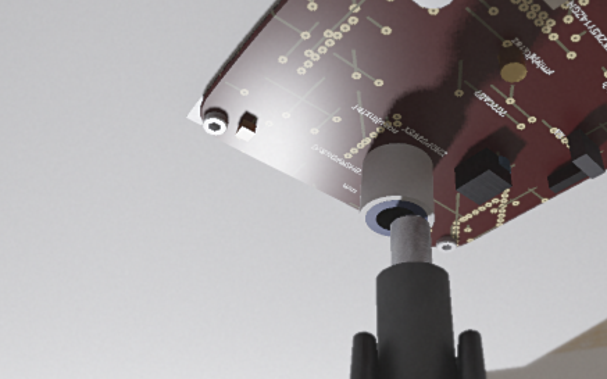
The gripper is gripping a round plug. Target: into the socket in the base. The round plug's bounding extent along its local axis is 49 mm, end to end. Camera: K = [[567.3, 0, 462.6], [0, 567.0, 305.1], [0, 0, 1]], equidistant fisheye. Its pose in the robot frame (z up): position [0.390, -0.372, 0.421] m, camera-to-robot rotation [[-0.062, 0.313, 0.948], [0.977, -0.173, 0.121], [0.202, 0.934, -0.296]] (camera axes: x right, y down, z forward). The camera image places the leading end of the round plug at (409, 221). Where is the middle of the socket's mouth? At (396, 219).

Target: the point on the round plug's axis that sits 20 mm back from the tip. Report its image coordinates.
(413, 306)

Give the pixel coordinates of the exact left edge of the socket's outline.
(375, 219)

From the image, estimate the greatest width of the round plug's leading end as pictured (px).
28

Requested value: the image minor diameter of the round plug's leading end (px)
15

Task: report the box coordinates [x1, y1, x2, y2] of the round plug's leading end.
[396, 214, 423, 229]

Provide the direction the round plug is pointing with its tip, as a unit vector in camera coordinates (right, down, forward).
[-0.08, -0.90, 0.42]

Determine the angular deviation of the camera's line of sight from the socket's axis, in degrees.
54

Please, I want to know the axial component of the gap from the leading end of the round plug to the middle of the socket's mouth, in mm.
2

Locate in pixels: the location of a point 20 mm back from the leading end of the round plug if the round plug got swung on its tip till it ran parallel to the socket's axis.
(410, 304)

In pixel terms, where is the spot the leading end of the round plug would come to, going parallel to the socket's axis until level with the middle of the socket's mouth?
(409, 215)

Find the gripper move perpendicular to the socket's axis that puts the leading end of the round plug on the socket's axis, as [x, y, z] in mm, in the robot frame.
[1.2, -2.9, -0.3]

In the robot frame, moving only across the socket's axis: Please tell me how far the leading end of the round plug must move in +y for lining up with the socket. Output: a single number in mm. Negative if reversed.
-3

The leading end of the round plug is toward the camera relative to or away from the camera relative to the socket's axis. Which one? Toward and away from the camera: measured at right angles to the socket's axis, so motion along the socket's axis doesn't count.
Toward

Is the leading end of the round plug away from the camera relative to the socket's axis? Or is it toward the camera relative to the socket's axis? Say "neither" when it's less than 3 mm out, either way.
neither

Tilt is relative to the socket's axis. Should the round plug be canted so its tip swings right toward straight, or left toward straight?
Right

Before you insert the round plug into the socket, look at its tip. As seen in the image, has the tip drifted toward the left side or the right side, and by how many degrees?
The left side, 2 degrees

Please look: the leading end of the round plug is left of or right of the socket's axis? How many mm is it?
3 mm right

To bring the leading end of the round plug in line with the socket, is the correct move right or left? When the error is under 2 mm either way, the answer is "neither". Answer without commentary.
Left

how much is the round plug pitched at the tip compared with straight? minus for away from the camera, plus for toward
+2°

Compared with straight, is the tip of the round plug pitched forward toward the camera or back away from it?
The tip is pitched forward toward the camera.

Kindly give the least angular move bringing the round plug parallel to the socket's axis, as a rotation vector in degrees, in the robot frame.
[2, -2, 0]
